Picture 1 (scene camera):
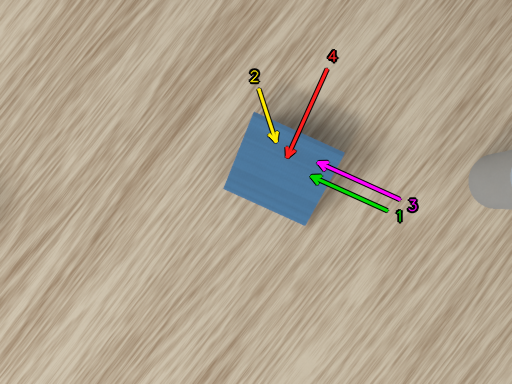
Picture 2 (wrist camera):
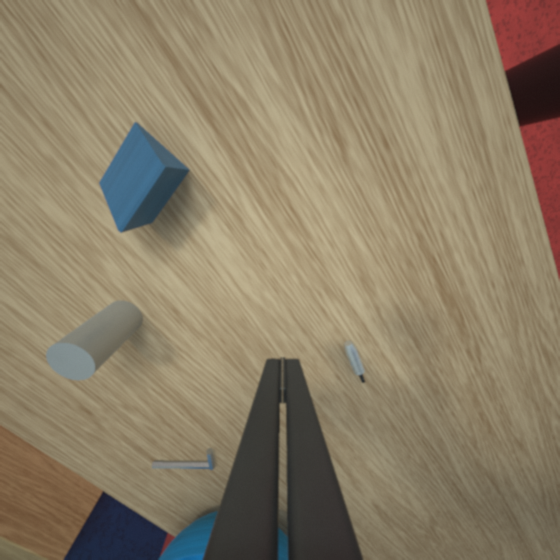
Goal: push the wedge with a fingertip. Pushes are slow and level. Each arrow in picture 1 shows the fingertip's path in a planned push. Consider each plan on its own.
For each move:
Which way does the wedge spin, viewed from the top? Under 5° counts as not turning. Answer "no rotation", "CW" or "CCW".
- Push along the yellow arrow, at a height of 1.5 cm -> CCW
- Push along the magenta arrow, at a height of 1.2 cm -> CCW
